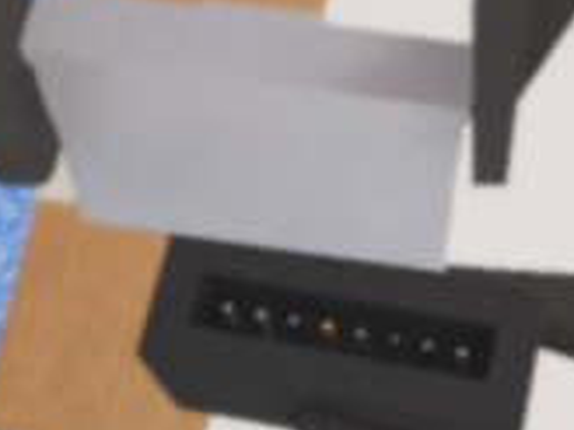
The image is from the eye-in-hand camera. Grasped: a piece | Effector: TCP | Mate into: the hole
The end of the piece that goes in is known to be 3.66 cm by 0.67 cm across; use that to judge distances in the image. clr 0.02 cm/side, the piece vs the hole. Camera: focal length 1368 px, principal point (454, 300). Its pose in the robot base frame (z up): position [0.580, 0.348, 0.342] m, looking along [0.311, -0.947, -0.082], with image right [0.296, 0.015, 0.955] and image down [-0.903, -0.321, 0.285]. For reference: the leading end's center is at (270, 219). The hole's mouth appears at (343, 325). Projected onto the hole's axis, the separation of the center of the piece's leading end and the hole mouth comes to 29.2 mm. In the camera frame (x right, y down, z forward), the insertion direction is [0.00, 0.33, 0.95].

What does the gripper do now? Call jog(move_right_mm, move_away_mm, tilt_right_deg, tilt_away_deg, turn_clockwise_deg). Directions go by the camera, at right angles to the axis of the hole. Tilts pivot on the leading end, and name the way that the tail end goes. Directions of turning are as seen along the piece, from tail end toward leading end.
jog(4.4, -3.3, -6, -9, 4)
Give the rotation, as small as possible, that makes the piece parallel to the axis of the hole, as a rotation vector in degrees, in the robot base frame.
[0, 0, 11]
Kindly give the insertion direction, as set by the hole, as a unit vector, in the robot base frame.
[0.00, -1.00, 0.02]
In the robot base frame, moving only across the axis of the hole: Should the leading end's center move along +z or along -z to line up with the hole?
+z
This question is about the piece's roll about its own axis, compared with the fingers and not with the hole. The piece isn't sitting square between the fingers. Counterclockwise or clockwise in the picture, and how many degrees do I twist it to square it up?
Counterclockwise, 7.3°
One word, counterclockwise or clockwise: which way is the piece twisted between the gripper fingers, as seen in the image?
clockwise
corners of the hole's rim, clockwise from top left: (202, 270), (498, 326), (487, 382), (187, 324)
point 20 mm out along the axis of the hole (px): (328, 268)
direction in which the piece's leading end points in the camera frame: [-0.06, 0.49, 0.87]
